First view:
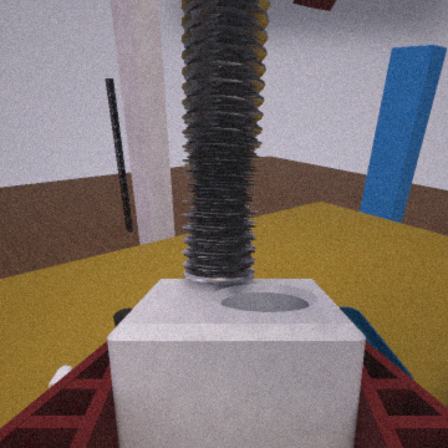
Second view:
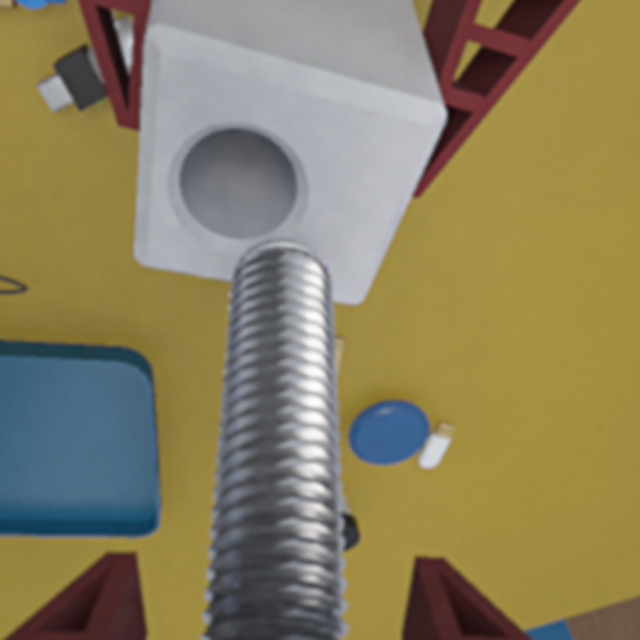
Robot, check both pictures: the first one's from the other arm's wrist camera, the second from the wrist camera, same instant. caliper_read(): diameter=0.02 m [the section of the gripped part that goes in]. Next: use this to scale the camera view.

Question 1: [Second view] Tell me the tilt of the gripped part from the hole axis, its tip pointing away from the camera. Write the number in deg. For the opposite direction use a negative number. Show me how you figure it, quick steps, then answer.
If it were straight, the gripped part would be seen about 40° from end-on
It's seen about 39° from end-on
Its back end leans 40 - 39 = 1° toward the camera, so its tip points away from the camera
Answer: 1
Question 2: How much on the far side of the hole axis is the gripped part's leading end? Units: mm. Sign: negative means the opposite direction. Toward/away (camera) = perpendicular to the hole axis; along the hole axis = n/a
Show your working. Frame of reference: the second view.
The second view: tip at x=282, y=281, hole at x=238, y=194
The first view: tip at x=218, y=276, hole at x=264, y=295
Let g be the gap along the axis, d the offset away from the second view's camera, and s the offset to the right in the second view
s ≈ 7.7 mm
In the second view it looks 14.7 mm out along the axis: 0.55 g + 0.84 d - 0.05 s = 14.7
In the first view it looks 5.0 mm out along the axis: 0.96 g + 0.25 d - 0.08 s = 5.0
Solving: g = 1.4 mm, d = 17.0 mm
Answer: 17.0
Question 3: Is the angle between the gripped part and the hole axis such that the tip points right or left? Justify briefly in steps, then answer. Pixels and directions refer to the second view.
Tip at x=282, y=281
50 mm back along its center line: x=277, y=499
If it were straight, that would be at x=289, y=501
The difference has a component of 12.3 px left
At about 6.51 px/mm, that's 12.3 / 6.51 = 1.9 mm
Its back end leans asin(1.9 / 50) = 2° that way, so its tip points right
Answer: Right
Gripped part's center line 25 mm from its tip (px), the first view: x=221, y=179
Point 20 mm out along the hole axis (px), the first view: x=266, y=206
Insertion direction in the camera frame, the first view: [0.00, 0.96, 0.28]
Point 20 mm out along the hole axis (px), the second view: x=237, y=272
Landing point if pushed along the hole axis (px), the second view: x=281, y=276
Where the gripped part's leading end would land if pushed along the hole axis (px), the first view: x=218, y=281
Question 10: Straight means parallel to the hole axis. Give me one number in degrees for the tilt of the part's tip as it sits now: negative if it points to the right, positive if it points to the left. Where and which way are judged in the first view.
+2°
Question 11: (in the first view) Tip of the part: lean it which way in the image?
Right
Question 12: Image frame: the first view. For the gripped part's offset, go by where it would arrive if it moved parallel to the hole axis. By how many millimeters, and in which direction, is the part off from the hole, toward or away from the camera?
15.0 mm away from the camera
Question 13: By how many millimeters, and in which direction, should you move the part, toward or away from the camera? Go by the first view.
15.0 mm toward the camera
